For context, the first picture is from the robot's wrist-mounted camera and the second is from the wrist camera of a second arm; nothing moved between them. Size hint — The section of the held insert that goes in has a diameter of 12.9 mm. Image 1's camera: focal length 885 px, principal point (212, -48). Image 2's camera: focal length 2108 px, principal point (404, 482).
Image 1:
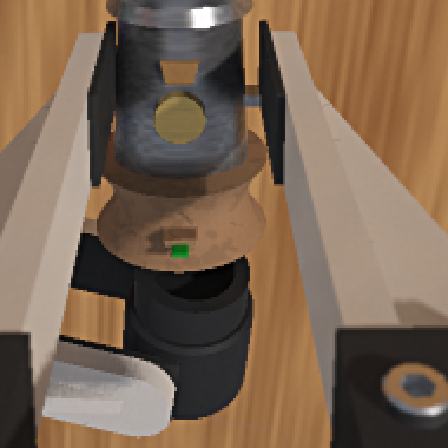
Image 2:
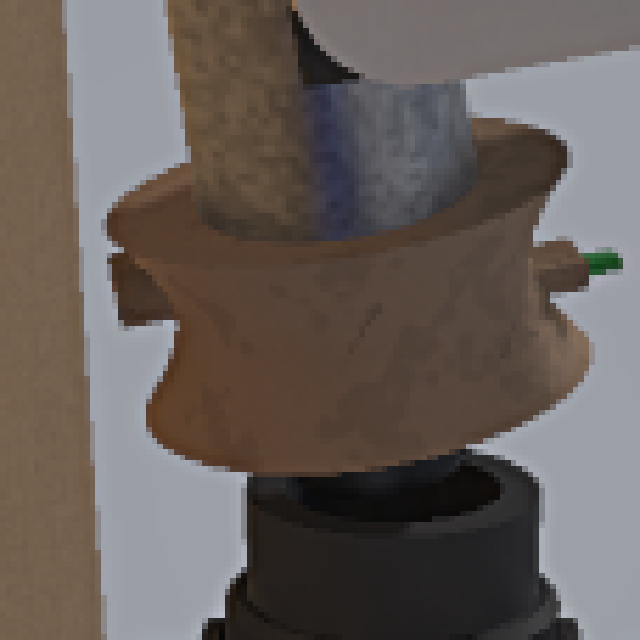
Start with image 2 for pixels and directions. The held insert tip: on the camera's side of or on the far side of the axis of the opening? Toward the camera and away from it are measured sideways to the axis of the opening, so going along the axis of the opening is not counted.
camera's side
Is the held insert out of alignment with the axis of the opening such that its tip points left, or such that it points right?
right
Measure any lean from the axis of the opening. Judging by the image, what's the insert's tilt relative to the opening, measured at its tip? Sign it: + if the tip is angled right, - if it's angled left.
9°
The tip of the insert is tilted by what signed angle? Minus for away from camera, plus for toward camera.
-6°
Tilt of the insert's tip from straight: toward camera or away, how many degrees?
Away, 6°
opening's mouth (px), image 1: (193, 267)
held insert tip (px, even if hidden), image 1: (181, 251)
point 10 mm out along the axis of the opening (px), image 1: (197, 222)
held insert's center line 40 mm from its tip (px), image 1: (179, 31)
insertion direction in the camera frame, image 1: [-0.09, 0.90, 0.42]
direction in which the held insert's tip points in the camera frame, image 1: [0.00, 0.97, 0.26]
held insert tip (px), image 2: (381, 462)
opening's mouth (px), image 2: (393, 486)
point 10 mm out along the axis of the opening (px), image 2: (394, 339)
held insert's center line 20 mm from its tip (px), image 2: (333, 165)
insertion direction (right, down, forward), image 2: [-0.01, 0.95, 0.32]
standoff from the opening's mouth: 2 mm
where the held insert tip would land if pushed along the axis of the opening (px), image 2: (381, 497)
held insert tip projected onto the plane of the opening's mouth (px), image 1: (180, 262)
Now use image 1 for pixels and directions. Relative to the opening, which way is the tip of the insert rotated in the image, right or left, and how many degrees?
Right, 5 degrees
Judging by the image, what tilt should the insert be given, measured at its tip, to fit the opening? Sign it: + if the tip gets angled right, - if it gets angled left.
-5°
